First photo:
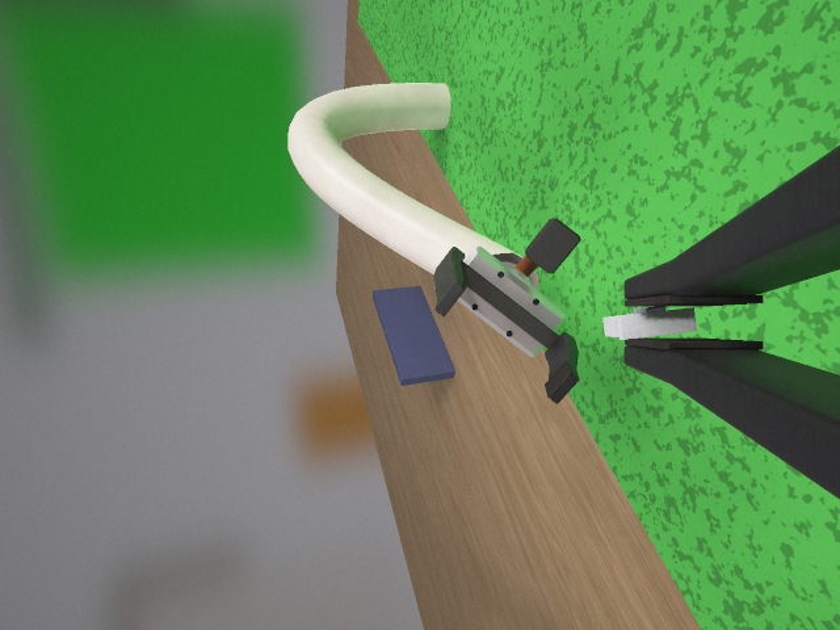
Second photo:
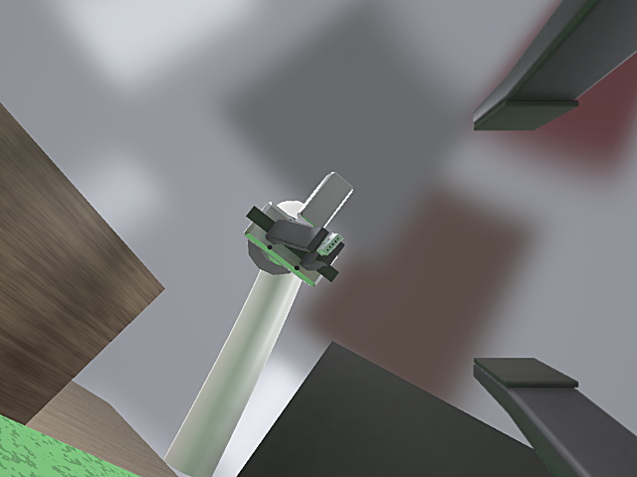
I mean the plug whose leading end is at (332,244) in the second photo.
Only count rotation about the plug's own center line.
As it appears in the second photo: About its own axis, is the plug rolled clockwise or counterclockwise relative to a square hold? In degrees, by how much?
clockwise, 7°

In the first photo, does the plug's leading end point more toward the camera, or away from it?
away

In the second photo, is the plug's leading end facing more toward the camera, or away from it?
toward
